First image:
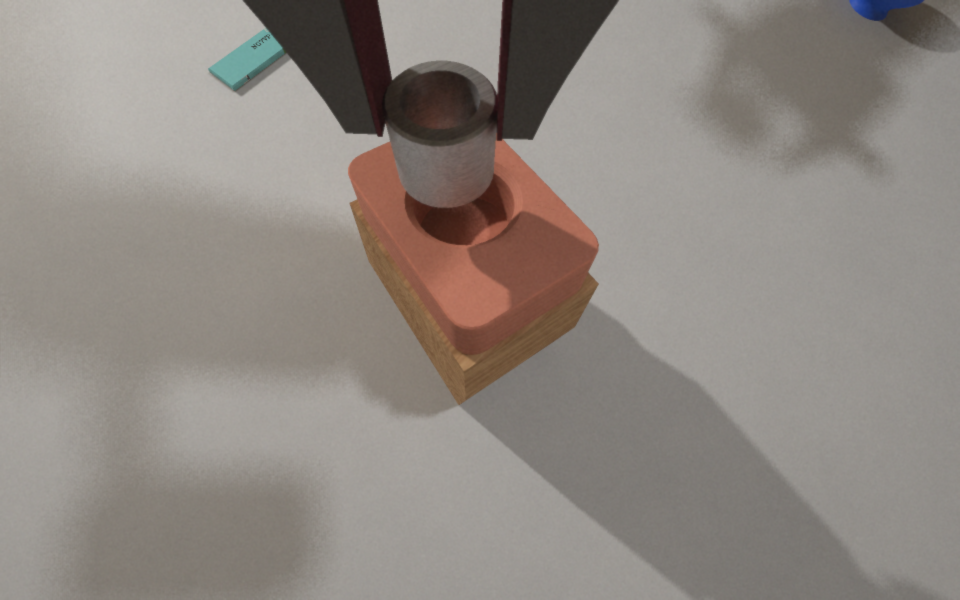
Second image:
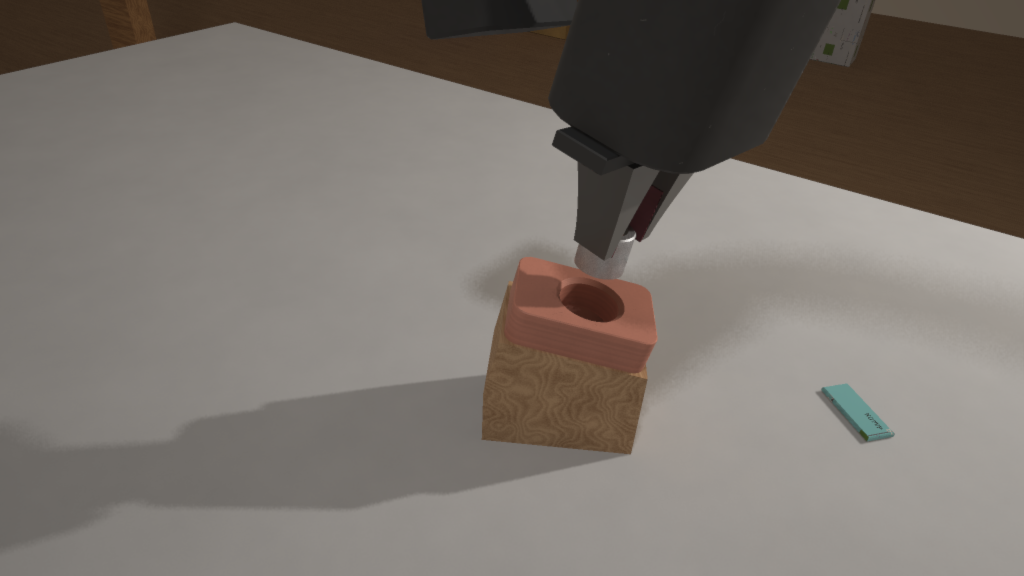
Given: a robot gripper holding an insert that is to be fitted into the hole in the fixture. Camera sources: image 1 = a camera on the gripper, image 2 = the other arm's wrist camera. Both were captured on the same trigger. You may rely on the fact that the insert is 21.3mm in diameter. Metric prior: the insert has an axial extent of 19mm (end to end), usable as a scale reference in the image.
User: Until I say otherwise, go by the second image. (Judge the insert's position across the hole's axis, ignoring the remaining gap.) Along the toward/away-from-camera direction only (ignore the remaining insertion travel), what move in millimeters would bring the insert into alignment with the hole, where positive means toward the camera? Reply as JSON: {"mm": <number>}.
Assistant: {"mm": 5}

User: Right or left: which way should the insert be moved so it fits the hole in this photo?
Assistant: right

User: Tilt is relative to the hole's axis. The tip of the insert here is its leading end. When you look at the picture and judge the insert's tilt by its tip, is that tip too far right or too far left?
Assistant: The tip is too far right.

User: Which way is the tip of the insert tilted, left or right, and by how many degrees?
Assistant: Right, 4 degrees
